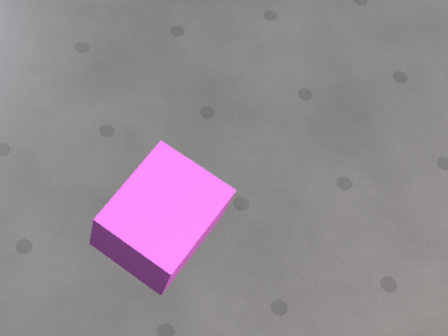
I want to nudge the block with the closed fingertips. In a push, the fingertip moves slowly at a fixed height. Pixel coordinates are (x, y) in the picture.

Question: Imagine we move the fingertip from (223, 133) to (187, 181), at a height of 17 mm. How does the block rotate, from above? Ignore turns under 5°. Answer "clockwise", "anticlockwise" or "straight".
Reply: straight

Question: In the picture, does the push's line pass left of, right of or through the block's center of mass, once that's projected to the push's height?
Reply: Through it

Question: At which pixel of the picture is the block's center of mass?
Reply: (161, 217)
